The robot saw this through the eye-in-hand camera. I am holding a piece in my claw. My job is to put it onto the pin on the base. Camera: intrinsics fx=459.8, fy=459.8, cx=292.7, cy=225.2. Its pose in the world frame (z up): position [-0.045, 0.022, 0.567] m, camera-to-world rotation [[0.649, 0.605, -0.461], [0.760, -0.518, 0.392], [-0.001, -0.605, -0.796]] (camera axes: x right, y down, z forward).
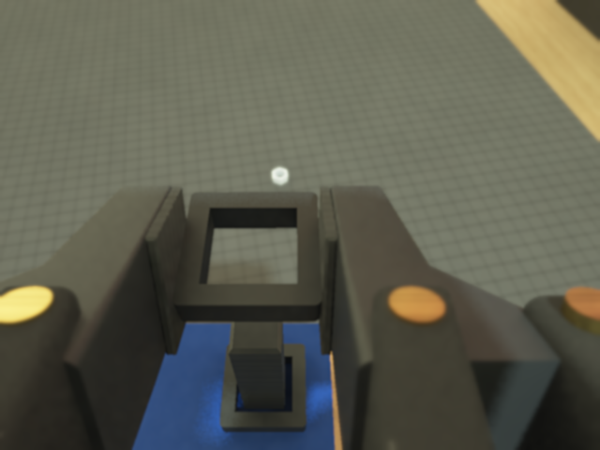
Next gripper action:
It's lined up and straight, so push it straight on.
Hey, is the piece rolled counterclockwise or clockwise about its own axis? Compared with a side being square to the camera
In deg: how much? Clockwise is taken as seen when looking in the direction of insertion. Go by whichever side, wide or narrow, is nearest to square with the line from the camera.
clockwise, 9.3 degrees
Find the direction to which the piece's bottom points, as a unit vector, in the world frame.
[0.00, 0.00, -1.00]
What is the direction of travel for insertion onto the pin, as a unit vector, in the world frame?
[0.00, 0.00, -1.00]
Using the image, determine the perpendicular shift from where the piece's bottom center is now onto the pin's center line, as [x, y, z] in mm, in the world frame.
[0.5, -1.6, 0.0]
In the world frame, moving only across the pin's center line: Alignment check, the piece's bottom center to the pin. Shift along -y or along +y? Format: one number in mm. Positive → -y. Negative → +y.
1.6
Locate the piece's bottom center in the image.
(253, 263)
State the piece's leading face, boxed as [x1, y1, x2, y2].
[179, 212, 320, 323]
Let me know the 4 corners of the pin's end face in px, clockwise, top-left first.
(235, 307), (278, 307), (277, 348), (232, 348)
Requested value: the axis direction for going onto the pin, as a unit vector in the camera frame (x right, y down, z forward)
[0.00, 0.61, 0.80]
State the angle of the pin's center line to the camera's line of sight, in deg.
25.2 degrees
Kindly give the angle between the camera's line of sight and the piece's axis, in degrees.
33.1 degrees
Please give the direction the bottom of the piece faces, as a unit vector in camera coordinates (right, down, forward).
[0.00, 0.61, 0.79]
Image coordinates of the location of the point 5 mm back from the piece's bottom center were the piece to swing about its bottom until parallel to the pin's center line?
(251, 244)
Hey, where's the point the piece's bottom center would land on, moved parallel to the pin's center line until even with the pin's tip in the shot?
(260, 320)
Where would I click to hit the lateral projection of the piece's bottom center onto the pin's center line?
(247, 271)
